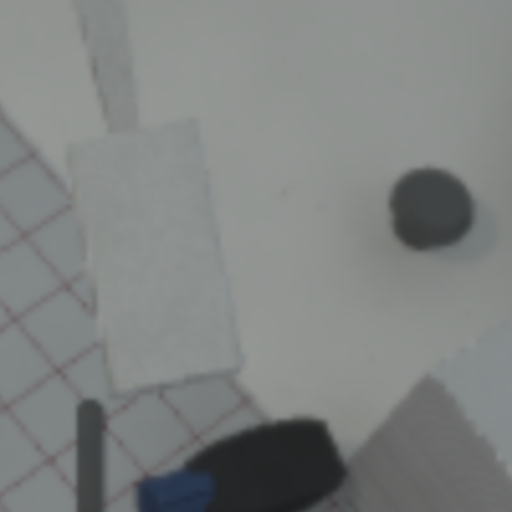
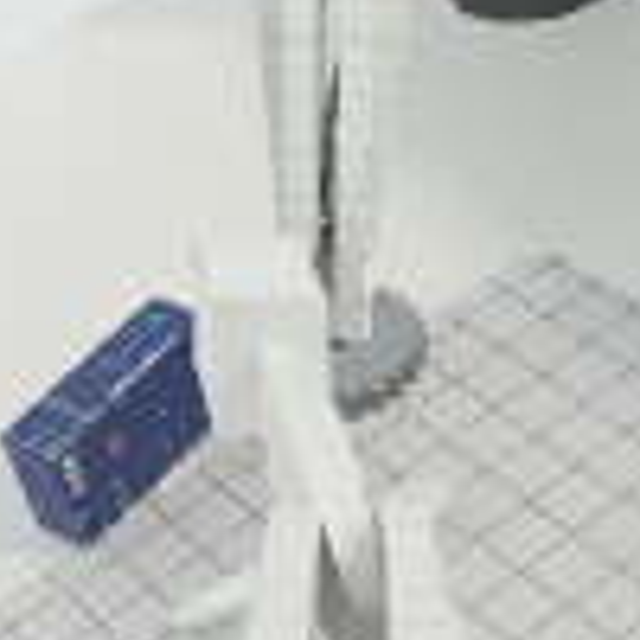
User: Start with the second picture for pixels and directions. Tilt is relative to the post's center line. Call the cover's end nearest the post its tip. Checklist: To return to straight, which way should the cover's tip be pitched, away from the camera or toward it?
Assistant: The tip should be pitched 3° toward the camera.
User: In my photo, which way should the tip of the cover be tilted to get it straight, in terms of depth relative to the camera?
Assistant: Toward the camera
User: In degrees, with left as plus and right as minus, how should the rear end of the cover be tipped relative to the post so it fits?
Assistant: +11°
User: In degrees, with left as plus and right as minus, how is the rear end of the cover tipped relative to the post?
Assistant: -11°
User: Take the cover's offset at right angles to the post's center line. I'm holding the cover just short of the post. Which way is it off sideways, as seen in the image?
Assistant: Left.
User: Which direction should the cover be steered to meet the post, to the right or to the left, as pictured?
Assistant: It should be steered to the right.
